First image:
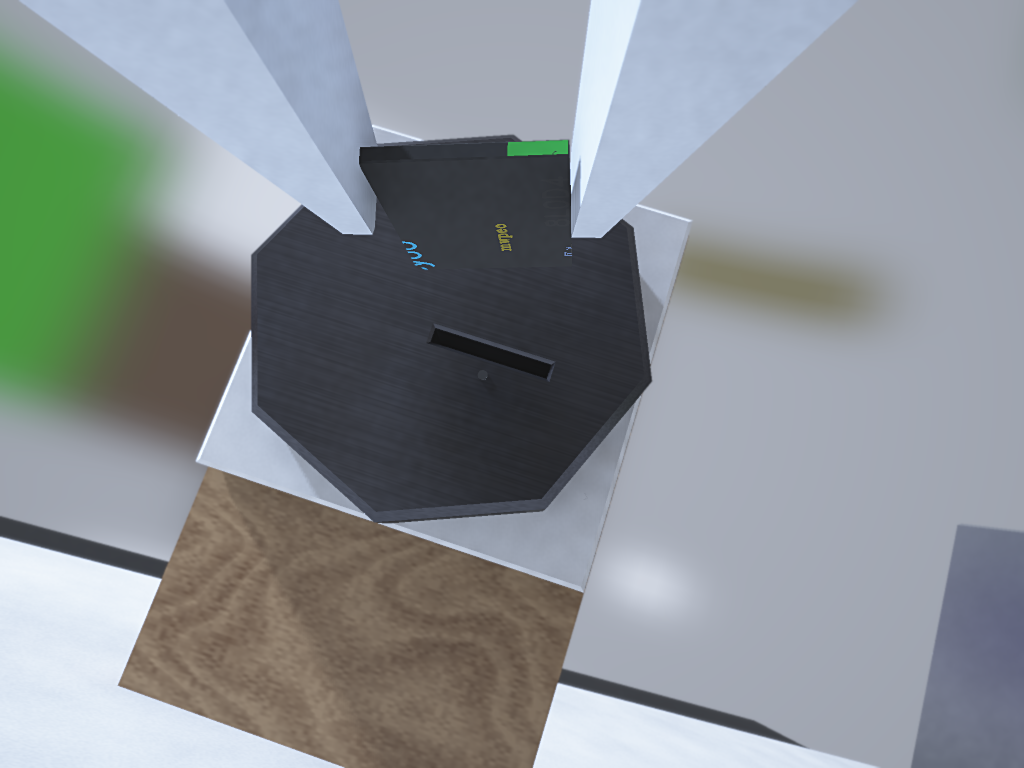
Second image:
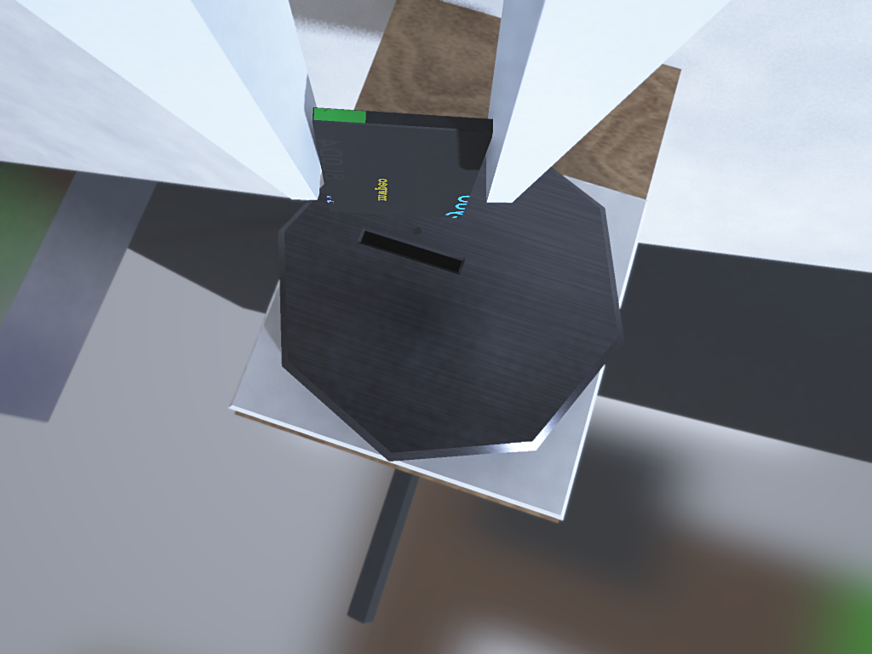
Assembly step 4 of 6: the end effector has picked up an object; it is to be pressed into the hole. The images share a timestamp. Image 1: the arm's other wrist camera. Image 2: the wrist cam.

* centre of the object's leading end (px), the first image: (494, 262)
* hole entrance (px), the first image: (490, 352)
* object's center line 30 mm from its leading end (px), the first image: (465, 160)
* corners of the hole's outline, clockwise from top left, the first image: (435, 326), (551, 363), (546, 378), (429, 340)
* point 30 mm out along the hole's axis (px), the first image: (486, 306)
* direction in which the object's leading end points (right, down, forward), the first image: [0.09, 0.23, 0.97]
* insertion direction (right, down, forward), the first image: [0.00, 0.21, 0.98]
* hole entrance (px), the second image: (411, 250)
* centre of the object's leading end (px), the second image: (396, 209)
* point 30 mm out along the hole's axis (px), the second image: (405, 199)
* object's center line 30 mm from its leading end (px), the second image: (403, 127)
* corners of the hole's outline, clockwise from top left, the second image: (364, 229), (462, 259), (458, 271), (360, 241)
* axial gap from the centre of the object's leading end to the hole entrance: 37 mm
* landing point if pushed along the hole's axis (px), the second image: (405, 269)
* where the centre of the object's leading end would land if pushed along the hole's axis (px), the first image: (497, 329)

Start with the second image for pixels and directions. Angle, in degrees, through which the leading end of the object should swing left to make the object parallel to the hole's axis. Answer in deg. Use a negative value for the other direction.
-5

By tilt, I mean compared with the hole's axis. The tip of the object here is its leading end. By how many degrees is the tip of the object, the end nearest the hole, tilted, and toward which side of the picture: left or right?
5° to the left

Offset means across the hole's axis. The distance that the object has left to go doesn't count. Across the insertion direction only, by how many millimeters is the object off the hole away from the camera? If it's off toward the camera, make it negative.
-5 mm

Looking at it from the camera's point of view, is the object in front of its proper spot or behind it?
front

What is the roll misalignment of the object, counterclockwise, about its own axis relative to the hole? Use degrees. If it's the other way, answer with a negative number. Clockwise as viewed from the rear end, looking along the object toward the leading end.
17

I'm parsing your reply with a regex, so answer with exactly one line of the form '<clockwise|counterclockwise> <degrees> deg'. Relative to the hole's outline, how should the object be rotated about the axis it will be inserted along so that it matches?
clockwise 17 deg

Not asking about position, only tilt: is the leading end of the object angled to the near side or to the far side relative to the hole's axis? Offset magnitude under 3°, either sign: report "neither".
neither
